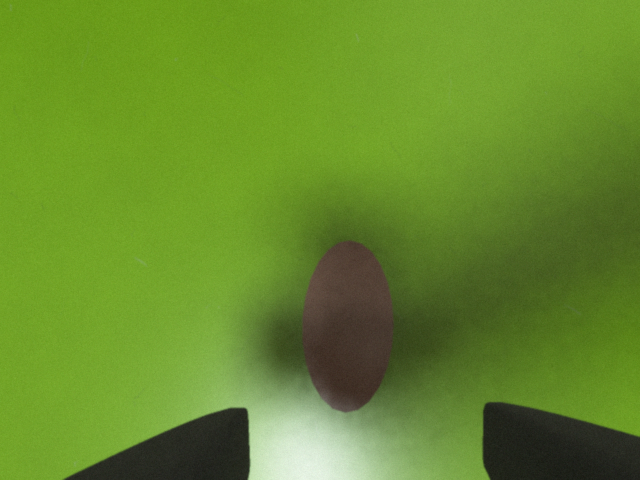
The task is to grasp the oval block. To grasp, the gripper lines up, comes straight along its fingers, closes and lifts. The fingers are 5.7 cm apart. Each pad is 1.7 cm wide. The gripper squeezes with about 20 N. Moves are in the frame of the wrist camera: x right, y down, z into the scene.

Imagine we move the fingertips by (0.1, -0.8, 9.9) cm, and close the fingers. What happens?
It's held firmly, and lifts cleanly.

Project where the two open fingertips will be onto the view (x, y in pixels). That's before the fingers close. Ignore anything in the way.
(288, 321) and (402, 318)

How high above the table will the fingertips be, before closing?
0.7 cm
